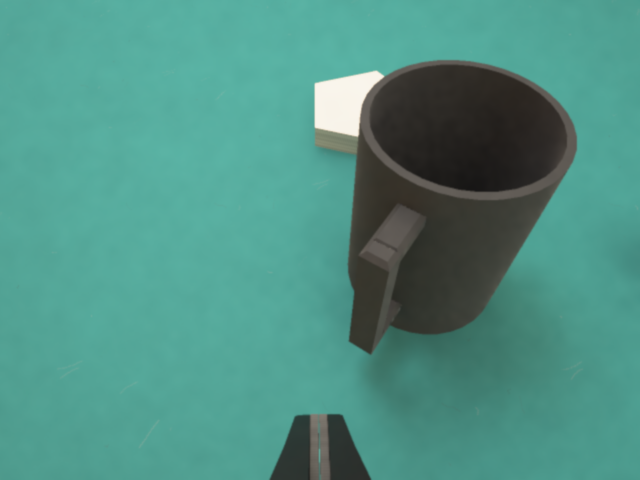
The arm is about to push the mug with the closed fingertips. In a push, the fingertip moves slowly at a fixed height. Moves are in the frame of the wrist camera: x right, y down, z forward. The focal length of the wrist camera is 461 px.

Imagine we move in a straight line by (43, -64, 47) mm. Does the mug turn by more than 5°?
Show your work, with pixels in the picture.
The push goes from (318, 419) to (425, 212).
In the picture, it goes mostly up.
The center of mass is at (429, 226). Projected to the push's height, it's at (444, 179).
The push's line passes through the center of mass.
Pushing up, through the center of mass, slides it with almost no turn.
Answer: No

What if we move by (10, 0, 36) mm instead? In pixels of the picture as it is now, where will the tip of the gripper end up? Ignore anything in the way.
(346, 382)

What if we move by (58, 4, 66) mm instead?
(451, 369)

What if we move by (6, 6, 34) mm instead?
(334, 400)

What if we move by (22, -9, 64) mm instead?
(368, 341)
